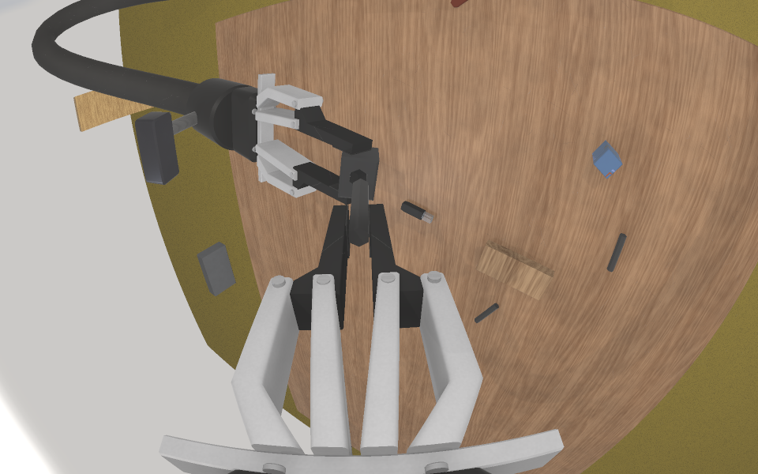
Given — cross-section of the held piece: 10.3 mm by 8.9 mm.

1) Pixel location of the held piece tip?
(360, 186)

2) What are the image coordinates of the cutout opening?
(358, 178)

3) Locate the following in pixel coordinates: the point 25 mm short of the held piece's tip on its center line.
(359, 207)

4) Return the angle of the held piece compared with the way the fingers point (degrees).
1

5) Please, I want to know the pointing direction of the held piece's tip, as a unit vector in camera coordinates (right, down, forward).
[-0.02, -0.57, 0.82]

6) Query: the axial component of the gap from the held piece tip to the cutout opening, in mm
9.3

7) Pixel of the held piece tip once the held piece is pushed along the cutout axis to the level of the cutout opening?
(361, 179)

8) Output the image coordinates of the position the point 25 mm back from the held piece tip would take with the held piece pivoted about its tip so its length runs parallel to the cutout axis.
(359, 207)

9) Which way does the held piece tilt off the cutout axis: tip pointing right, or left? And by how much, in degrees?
0°

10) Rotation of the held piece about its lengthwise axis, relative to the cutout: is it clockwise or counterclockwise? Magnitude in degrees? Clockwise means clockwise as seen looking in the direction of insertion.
8° counterclockwise

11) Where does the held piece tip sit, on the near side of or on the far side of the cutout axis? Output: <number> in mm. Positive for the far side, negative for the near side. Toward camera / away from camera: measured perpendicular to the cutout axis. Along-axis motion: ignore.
1.0

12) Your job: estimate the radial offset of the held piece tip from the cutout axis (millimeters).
2.0
